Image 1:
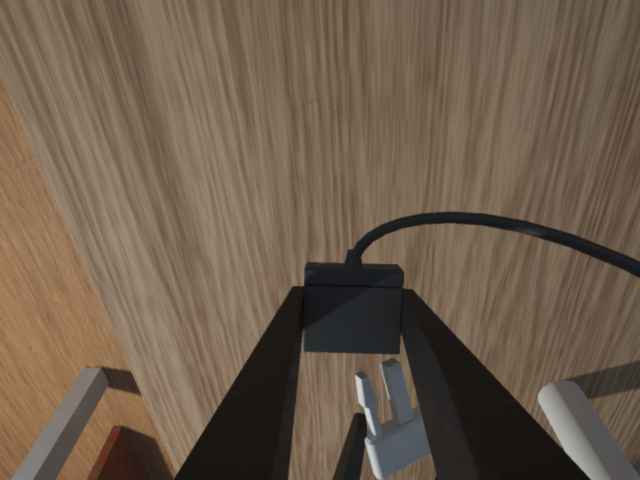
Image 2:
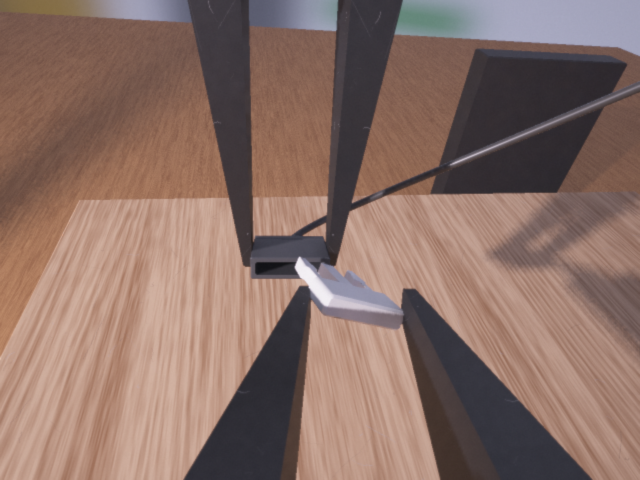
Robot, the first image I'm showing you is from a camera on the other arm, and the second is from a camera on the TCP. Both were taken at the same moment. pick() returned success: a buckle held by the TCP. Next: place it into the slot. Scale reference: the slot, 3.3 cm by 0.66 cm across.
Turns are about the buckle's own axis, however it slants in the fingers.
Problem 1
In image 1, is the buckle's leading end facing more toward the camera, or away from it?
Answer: Toward
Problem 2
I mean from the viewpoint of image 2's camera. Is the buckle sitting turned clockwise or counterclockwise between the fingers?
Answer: Clockwise
